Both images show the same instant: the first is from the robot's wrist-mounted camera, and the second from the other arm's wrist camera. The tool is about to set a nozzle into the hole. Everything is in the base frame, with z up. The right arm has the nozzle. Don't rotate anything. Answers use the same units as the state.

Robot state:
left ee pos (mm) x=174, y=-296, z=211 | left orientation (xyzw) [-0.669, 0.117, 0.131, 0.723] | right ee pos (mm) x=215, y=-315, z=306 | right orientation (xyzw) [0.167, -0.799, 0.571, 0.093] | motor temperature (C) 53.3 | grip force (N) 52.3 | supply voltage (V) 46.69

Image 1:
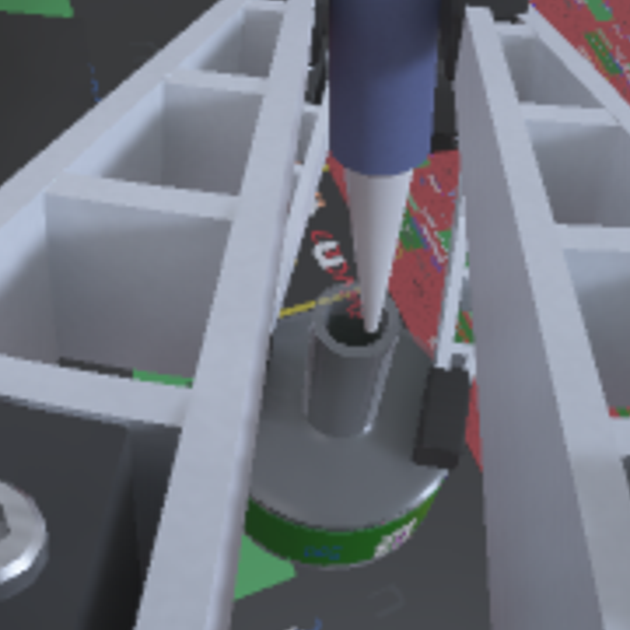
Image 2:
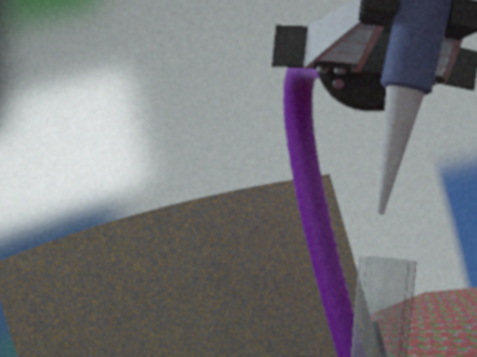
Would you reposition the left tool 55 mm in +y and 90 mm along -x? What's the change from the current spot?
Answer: x=-90, y=55, z=0

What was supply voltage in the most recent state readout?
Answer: 46.69 V
